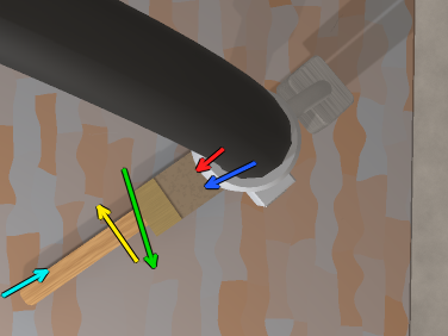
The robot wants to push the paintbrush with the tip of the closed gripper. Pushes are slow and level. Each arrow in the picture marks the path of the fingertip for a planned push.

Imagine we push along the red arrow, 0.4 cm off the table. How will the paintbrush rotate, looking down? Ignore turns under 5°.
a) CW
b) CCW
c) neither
c
